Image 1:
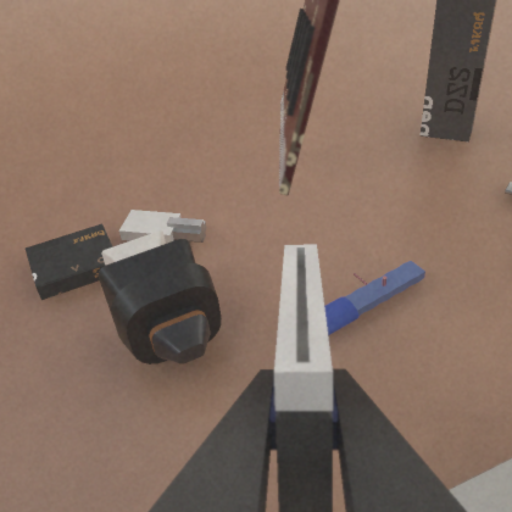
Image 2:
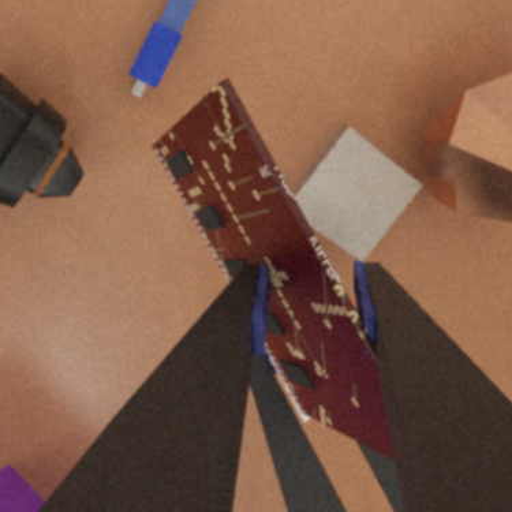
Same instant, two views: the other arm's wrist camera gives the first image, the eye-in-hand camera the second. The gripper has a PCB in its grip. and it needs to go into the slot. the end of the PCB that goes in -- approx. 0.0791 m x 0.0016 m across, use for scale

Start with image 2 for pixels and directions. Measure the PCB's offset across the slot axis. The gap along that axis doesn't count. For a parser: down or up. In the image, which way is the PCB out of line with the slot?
up
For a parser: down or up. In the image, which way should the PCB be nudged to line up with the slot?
down
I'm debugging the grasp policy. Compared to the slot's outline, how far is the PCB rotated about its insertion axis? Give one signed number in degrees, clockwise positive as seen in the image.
-2.3°
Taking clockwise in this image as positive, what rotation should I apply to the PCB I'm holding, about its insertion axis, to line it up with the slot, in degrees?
+2.3°
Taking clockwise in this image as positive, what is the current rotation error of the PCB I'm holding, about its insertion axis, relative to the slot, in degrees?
-2.3°
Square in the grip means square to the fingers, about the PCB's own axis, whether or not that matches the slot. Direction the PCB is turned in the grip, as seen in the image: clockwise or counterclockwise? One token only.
counterclockwise
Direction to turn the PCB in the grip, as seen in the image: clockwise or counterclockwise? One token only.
clockwise
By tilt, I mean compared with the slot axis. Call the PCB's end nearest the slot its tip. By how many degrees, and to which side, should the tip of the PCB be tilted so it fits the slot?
17.8° to the right
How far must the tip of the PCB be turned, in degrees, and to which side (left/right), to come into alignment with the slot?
17.8 degrees, right
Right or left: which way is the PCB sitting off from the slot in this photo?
left
